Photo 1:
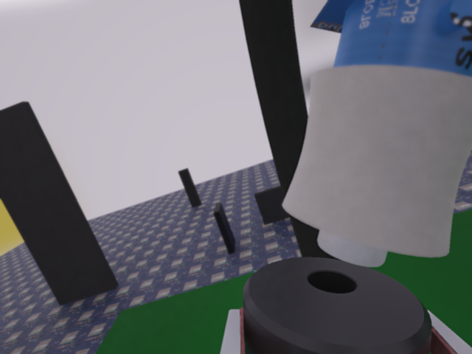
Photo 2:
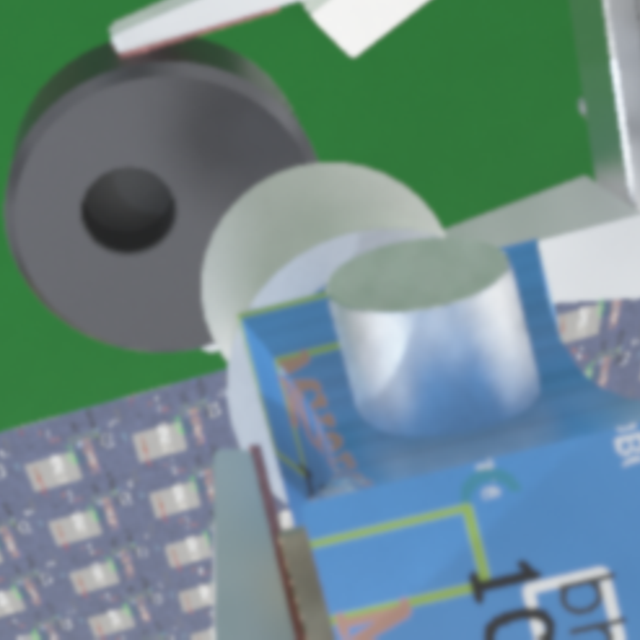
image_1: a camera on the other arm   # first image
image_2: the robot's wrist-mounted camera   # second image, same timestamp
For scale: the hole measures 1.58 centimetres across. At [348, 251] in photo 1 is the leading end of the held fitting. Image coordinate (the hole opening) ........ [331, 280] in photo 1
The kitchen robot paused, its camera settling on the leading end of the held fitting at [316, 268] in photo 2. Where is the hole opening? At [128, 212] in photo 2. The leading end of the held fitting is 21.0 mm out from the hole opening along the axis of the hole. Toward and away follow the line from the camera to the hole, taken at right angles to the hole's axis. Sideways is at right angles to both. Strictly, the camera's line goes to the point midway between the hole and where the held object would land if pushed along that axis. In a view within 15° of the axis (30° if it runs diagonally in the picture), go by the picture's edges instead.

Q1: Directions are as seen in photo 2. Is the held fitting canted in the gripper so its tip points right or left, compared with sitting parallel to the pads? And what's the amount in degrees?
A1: 1° right
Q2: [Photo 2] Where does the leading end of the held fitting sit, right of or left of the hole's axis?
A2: right
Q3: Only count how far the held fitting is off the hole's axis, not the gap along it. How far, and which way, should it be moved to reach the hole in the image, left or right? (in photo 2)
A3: 26.8 mm left
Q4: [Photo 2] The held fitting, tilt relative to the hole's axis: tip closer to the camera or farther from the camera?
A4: farther
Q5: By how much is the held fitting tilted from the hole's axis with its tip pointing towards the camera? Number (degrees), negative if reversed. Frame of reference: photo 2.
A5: -11
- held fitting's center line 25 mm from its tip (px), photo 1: [376, 149]
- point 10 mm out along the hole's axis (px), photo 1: [332, 252]
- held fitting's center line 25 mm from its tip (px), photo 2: [358, 336]
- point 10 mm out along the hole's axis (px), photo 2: [130, 241]
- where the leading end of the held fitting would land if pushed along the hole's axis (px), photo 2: [289, 203]
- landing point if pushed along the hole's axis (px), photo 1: [344, 332]
